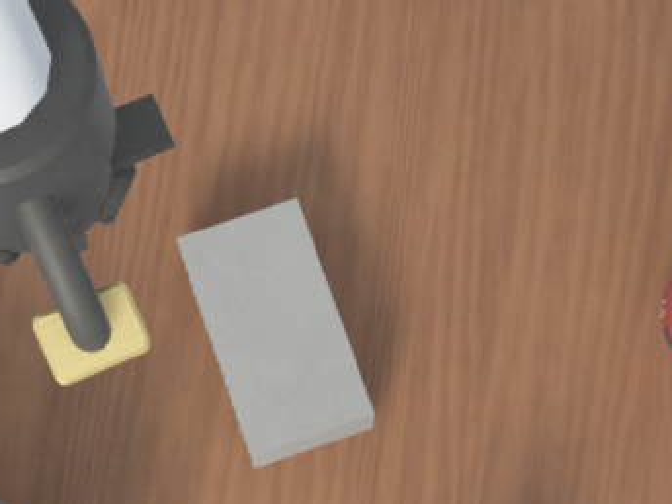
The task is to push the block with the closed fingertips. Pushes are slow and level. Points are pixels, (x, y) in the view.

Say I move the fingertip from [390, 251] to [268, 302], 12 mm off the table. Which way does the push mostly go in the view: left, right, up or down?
left

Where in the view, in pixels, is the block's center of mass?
[275, 333]

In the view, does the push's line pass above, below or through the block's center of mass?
Above it

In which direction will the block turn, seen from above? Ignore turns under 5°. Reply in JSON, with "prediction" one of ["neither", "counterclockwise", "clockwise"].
{"prediction": "counterclockwise"}
